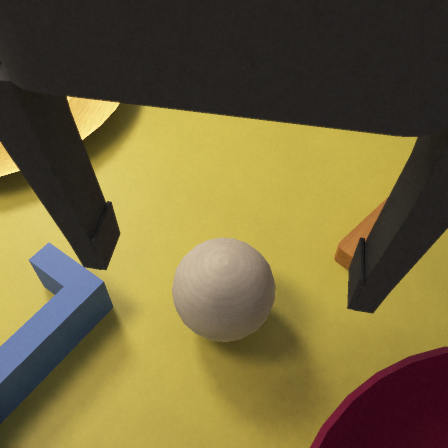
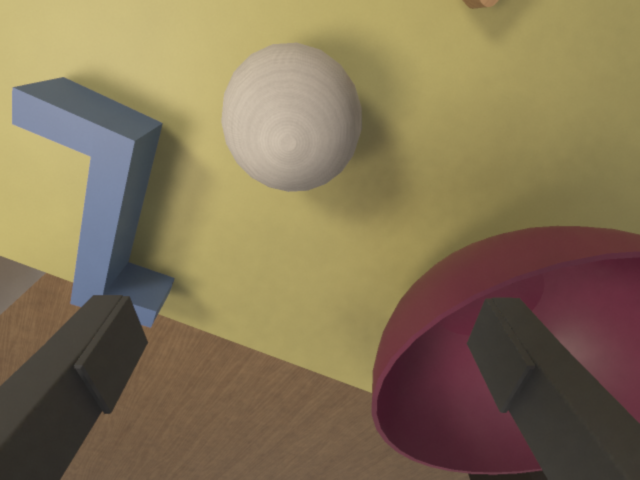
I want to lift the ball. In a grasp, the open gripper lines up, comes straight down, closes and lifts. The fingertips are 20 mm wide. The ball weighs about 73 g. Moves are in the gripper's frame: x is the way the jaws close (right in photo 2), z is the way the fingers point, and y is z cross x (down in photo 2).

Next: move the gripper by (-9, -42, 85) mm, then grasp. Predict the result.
It's held firmly, and lifts cleanly.

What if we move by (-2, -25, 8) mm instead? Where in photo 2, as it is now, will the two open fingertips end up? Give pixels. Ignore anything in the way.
(121, 233) and (480, 238)

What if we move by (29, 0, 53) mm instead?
(261, 227) and (488, 230)
